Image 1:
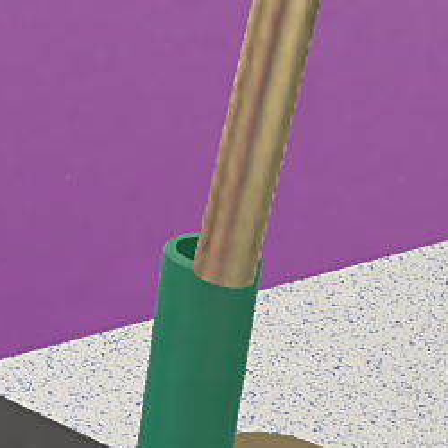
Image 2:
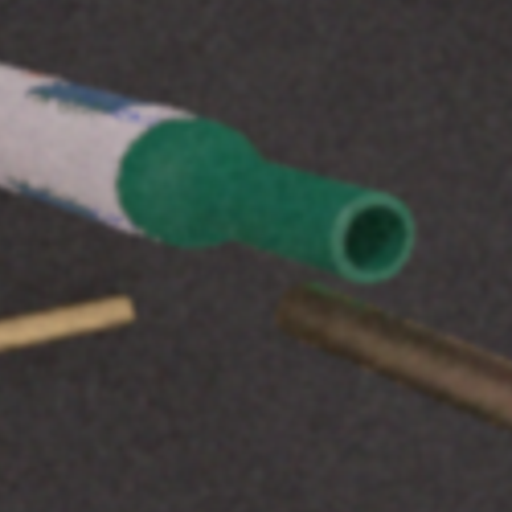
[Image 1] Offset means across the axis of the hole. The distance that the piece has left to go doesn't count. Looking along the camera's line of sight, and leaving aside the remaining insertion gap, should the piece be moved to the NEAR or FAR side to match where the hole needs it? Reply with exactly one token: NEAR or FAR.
FAR
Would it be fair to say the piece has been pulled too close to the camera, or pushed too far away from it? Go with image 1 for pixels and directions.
pulled
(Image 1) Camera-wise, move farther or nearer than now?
Farther
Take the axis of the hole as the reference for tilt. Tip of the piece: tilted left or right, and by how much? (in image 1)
Left by 4°
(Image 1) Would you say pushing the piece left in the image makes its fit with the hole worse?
No
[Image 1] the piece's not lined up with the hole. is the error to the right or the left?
to the right
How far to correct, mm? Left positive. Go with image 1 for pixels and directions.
1.4 mm
